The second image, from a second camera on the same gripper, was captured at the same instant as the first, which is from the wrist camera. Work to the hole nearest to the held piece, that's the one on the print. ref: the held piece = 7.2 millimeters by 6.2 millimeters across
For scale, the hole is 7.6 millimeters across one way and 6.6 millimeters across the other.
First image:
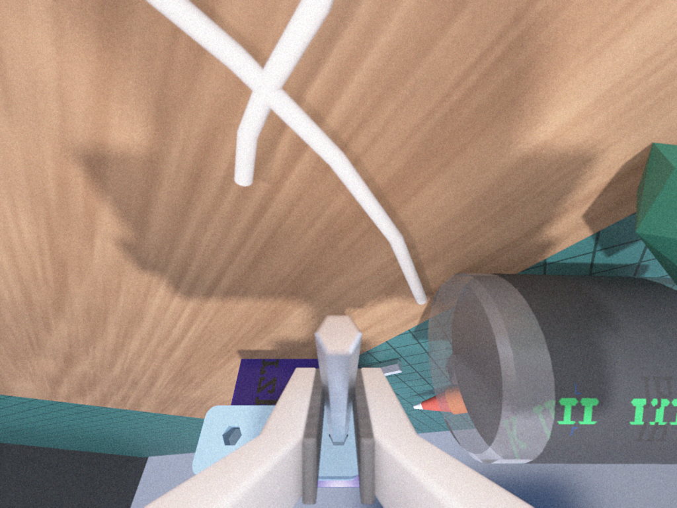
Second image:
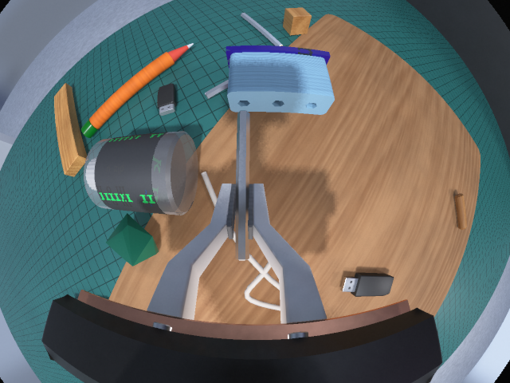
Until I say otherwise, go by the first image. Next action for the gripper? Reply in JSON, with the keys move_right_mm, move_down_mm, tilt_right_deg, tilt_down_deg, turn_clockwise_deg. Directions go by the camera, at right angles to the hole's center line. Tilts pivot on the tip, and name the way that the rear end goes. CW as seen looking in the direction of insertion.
{"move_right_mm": 0.0, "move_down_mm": 0.0, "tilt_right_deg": 0, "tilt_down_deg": 0, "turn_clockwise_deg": 0}

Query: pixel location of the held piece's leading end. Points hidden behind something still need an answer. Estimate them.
(338, 432)

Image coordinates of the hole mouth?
(338, 435)

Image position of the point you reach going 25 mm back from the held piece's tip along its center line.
(338, 416)

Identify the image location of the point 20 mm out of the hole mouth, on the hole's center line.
(338, 424)

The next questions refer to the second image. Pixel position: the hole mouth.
(243, 103)

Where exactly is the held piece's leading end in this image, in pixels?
(243, 112)

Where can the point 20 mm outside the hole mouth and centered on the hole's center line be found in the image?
(243, 133)

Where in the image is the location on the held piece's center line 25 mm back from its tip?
(243, 152)

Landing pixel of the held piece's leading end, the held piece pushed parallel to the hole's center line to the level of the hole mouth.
(243, 103)

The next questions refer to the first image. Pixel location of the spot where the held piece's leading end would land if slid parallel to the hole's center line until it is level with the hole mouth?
(338, 435)
